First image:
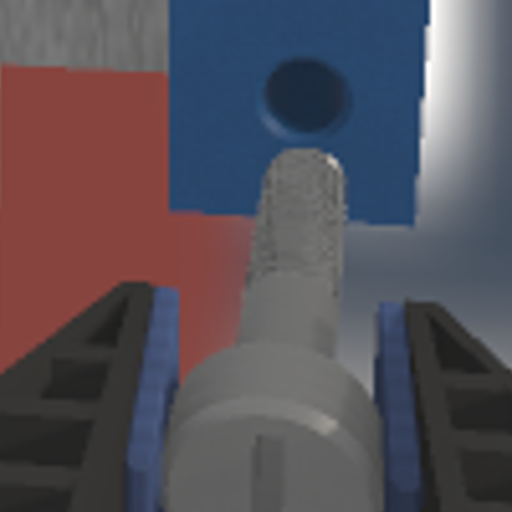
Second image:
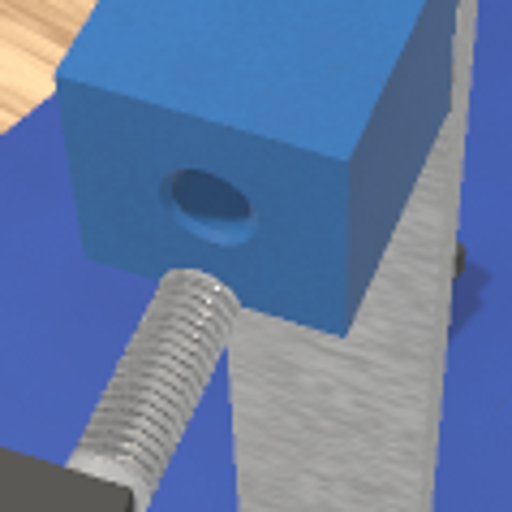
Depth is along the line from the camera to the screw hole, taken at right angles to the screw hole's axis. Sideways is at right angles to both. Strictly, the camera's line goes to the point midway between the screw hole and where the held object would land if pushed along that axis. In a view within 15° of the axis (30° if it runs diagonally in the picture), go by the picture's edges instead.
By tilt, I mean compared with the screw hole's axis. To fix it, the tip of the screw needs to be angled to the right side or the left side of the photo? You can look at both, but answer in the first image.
It needs to be angled to the left side.
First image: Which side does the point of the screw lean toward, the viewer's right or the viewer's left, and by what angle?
The viewer's right, 3°
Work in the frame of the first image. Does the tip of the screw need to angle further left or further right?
Further left
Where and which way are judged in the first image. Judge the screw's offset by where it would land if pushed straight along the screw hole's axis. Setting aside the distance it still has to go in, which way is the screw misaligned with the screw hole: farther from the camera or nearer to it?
Farther
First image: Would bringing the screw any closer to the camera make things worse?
No
